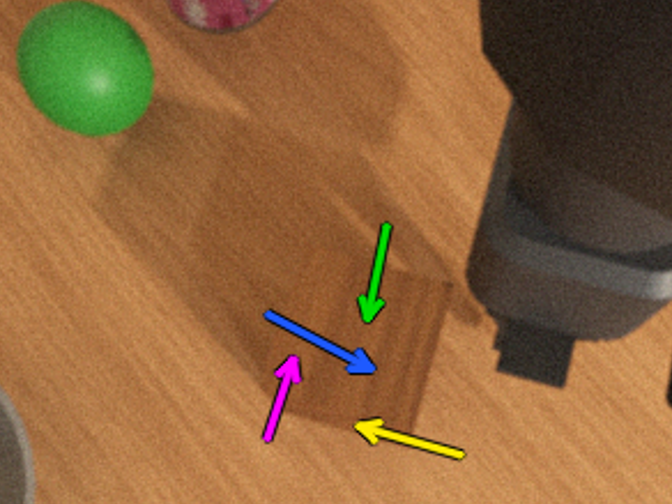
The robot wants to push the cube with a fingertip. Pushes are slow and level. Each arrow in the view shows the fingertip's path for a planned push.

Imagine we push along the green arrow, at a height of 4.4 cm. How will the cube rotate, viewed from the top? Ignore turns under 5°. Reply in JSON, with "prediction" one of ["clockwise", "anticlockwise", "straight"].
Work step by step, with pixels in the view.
The push goes from [386, 226] to [367, 318].
In the view, it goes mostly down.
The center of mass is at [361, 353]. Projected to the push's height, it's at [360, 346].
The push's line passes through the center of mass.
Pushing down, through the center of mass, slides it with almost no turn.
Answer: {"prediction": "straight"}
